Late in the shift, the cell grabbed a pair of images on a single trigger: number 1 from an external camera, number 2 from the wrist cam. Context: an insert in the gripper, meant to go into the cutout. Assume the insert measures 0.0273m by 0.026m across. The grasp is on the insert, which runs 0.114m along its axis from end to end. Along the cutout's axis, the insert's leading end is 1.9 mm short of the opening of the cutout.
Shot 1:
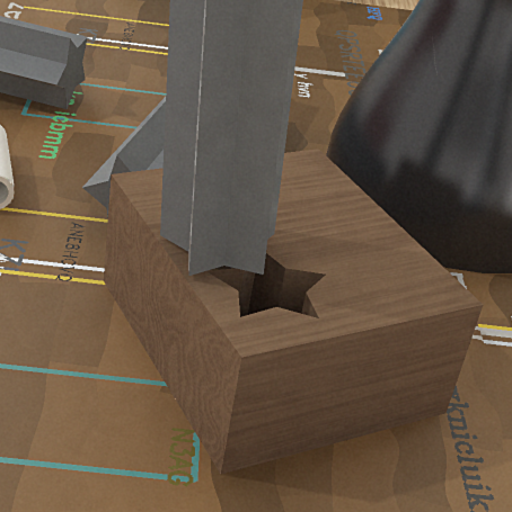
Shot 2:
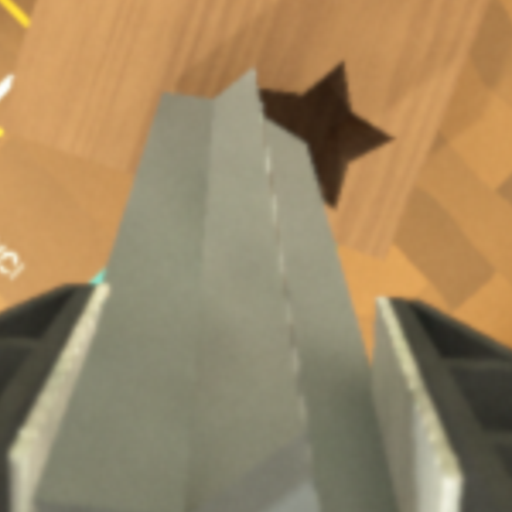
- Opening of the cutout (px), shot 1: (270, 284)
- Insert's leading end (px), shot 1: (220, 245)
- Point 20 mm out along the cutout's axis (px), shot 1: (284, 210)
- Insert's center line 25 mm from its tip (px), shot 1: (227, 152)
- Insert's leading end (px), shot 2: (225, 140)
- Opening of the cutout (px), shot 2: (314, 136)
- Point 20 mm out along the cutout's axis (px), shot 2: (328, 161)
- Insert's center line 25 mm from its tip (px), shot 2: (225, 183)
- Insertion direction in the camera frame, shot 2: [-0.03, -0.18, 0.98]
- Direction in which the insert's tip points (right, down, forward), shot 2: [-0.01, -0.23, 0.97]
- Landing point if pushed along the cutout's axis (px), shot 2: (225, 138)
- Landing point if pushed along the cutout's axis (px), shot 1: (219, 251)
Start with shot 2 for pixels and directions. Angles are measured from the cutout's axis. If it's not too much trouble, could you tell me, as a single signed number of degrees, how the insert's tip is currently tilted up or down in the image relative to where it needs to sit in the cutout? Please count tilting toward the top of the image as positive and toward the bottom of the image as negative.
+3.3°
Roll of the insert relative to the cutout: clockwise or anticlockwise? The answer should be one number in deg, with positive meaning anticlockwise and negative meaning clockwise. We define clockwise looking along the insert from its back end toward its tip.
-0.5
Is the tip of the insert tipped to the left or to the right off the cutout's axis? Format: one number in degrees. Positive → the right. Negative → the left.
1.3
